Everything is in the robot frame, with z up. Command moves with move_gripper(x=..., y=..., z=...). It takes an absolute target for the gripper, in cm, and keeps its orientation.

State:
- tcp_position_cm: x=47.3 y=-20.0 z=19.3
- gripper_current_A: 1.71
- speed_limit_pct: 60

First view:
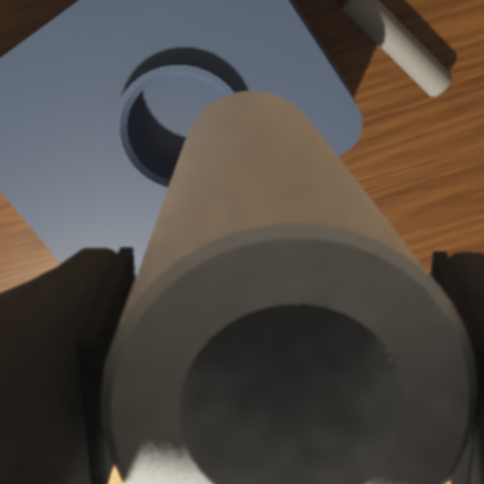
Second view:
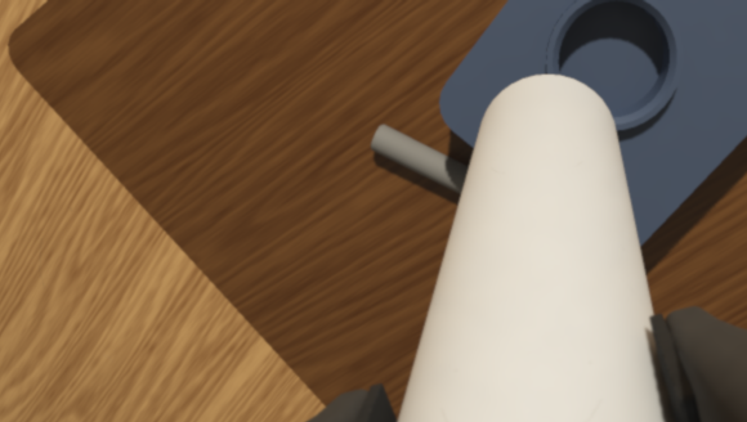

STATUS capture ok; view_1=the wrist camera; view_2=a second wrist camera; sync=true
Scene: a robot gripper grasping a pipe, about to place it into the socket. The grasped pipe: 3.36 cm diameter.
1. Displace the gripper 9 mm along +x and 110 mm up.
move_gripper(x=48.2, y=-20.0, z=30.3)
